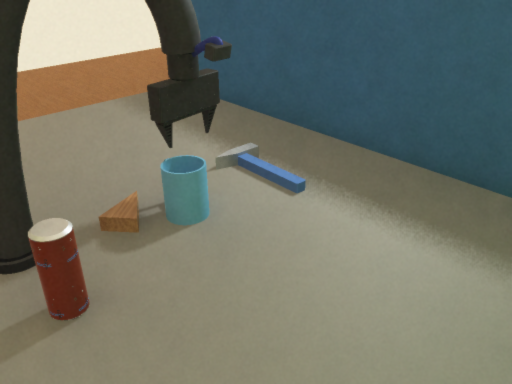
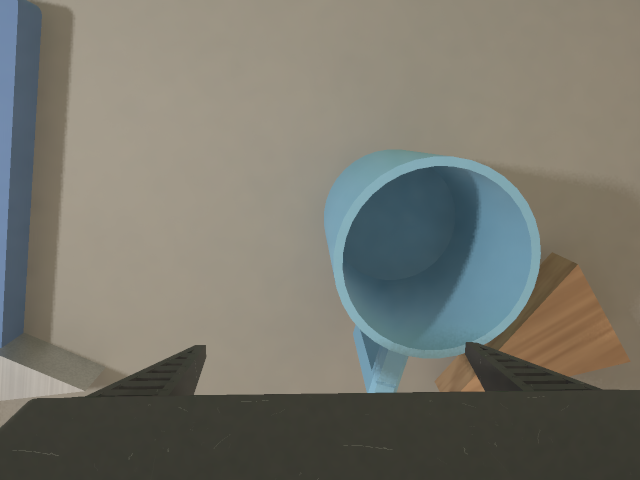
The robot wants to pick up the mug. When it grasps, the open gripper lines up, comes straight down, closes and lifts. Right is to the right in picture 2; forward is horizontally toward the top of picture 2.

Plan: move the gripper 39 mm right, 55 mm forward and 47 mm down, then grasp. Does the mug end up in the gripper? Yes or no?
No

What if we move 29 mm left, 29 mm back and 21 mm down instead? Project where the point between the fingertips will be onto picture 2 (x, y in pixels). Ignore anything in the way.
[256, 397]

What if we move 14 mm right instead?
[377, 350]

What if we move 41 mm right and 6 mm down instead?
[451, 340]

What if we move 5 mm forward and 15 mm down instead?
[334, 317]

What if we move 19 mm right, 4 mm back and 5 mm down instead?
[389, 352]

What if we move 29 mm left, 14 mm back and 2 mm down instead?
[250, 386]

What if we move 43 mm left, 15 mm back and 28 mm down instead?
[222, 356]
